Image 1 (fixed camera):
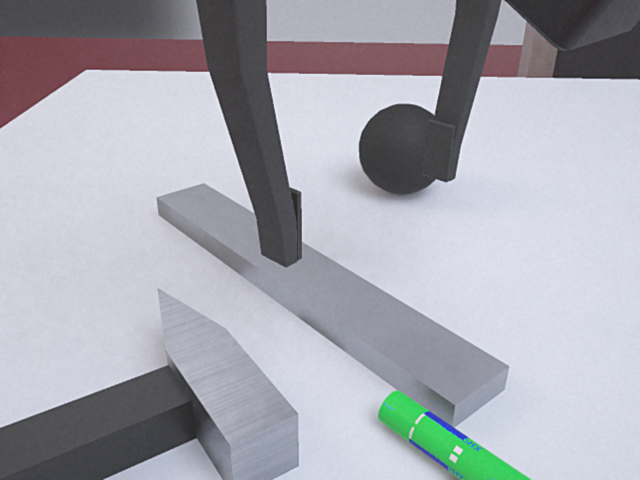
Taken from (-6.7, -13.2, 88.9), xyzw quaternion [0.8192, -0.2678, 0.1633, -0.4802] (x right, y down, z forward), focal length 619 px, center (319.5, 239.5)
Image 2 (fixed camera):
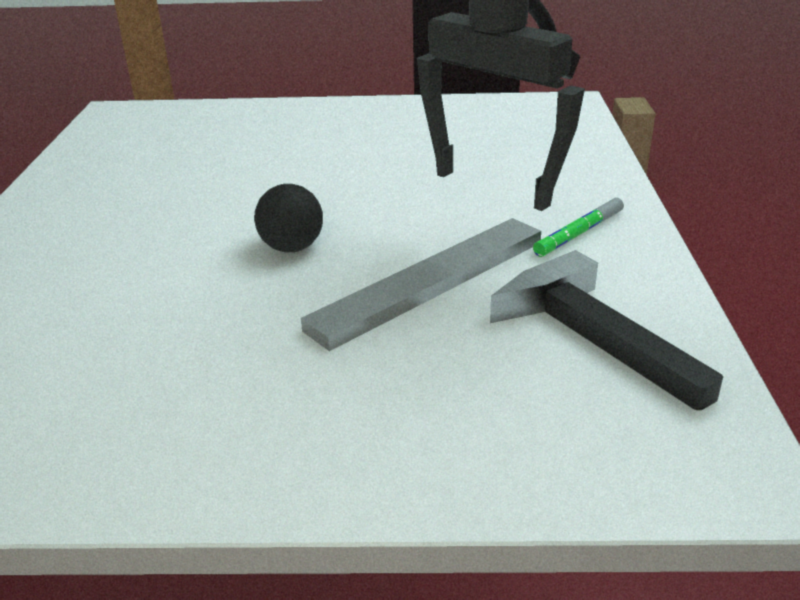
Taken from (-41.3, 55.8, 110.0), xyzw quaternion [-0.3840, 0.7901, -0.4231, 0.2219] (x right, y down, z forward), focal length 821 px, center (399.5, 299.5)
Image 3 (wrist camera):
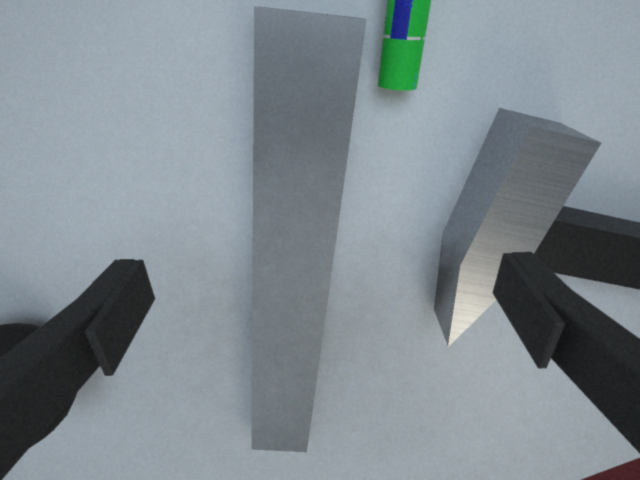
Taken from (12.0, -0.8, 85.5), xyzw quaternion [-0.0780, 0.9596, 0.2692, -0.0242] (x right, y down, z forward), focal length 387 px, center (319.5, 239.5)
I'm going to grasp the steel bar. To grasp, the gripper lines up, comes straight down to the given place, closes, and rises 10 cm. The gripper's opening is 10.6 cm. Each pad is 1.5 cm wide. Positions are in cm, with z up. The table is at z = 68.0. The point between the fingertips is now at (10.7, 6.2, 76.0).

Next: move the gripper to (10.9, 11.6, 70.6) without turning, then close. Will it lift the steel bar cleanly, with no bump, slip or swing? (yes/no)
no

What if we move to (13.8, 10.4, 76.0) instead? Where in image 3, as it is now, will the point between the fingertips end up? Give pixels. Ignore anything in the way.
(216, 358)

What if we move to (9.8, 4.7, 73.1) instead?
(353, 196)
